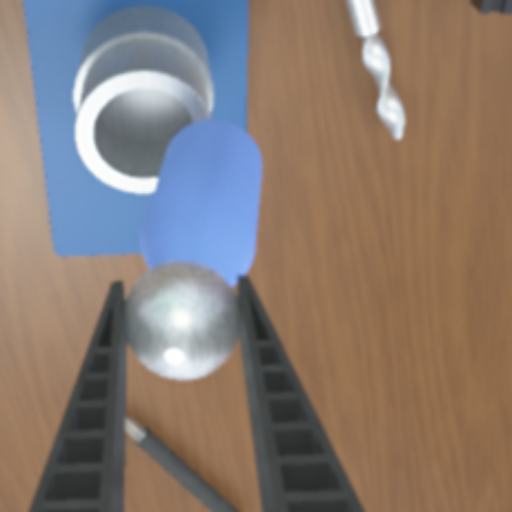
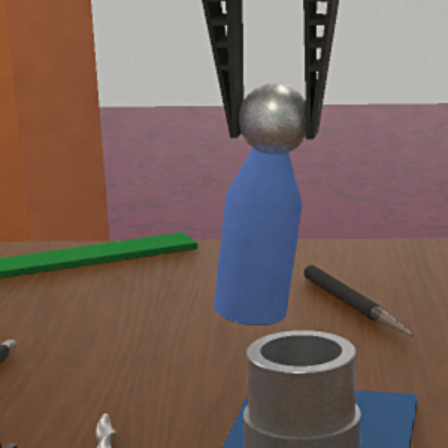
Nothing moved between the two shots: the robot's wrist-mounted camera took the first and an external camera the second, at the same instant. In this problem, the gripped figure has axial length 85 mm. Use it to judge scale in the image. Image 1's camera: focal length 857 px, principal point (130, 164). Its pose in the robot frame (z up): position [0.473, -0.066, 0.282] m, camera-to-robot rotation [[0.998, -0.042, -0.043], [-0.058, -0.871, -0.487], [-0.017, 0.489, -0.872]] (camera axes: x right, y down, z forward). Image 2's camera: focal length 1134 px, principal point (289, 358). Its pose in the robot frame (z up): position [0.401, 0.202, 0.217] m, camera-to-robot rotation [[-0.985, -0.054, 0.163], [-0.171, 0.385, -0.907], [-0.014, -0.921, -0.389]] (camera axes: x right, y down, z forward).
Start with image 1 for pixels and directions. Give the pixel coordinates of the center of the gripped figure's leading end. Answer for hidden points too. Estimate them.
(213, 163)
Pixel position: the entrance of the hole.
(143, 134)
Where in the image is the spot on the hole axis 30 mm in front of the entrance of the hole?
(143, 186)
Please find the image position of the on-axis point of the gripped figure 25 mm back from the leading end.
(204, 207)
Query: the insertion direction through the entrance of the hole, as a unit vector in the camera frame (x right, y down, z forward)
[0.02, -0.49, 0.87]
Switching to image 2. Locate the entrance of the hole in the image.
(301, 350)
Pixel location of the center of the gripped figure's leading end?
(250, 309)
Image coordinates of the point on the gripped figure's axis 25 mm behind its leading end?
(258, 247)
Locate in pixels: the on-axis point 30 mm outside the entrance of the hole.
(300, 273)
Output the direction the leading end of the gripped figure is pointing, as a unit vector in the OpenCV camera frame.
[-0.13, 0.88, 0.45]
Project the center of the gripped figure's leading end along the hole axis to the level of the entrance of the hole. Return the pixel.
(251, 344)
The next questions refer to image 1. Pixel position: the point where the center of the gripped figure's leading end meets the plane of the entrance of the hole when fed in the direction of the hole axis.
(210, 141)
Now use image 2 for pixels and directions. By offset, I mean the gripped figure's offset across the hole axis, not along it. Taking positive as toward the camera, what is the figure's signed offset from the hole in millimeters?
-7 mm
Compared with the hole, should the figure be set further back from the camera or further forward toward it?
Further forward
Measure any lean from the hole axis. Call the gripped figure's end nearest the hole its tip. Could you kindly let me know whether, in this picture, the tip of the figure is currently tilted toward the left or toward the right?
The tip is tilted toward the left.
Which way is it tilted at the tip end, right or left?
left
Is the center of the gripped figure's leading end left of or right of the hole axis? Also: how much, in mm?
19 mm left
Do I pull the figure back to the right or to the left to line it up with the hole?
right
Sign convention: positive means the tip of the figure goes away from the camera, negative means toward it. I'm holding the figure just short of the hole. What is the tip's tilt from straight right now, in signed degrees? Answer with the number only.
4
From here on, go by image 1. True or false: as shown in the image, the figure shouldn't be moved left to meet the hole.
False
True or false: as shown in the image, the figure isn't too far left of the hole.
True
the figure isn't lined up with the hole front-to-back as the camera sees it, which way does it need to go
forward, toward the camera
